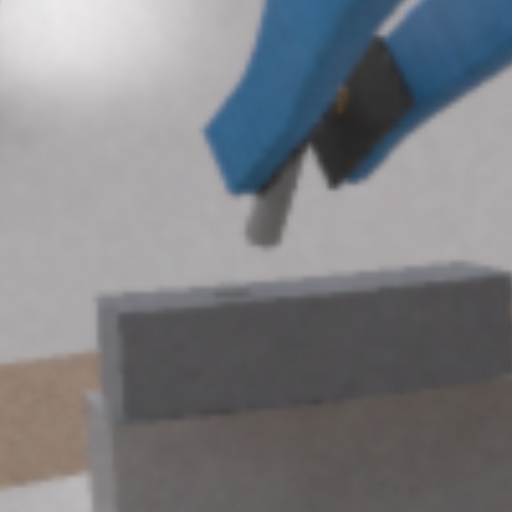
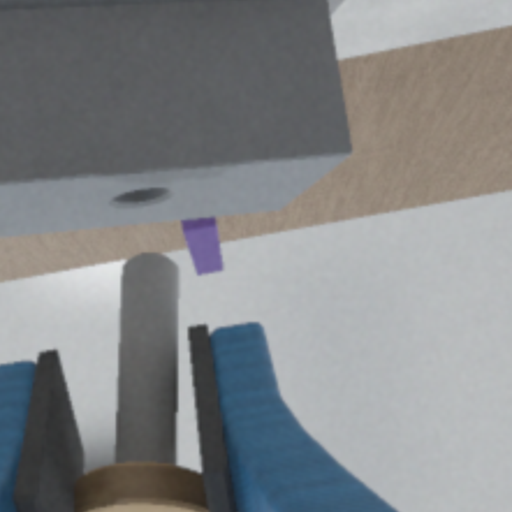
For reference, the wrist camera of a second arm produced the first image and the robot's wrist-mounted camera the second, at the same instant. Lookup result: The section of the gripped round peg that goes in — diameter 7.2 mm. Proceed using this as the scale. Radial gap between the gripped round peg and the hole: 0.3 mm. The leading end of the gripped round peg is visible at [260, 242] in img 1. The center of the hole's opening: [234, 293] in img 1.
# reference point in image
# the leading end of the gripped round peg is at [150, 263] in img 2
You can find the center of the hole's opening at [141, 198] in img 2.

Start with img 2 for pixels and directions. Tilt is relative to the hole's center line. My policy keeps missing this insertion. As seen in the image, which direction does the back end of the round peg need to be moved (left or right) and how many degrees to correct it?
Right, 9 degrees

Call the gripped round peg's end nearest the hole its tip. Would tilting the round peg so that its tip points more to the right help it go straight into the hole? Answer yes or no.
no

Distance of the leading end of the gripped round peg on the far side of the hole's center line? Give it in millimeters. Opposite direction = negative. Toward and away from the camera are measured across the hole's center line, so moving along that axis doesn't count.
-10.8

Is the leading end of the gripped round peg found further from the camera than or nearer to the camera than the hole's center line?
Nearer

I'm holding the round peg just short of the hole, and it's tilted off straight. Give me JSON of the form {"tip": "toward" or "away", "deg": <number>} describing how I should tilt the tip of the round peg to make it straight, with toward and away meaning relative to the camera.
{"tip": "toward", "deg": 20}

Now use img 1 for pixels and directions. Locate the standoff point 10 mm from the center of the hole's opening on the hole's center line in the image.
[231, 244]

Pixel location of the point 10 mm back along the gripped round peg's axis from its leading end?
[274, 194]

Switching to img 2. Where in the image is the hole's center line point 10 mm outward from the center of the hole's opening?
[153, 271]

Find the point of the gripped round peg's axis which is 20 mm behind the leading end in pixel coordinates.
[147, 412]

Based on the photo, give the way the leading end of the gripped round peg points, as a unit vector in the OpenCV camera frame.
[0.03, -0.93, 0.36]

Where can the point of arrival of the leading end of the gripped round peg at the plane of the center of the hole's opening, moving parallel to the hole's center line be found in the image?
[136, 175]

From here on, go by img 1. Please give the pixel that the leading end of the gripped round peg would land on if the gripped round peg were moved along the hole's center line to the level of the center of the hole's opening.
[263, 298]
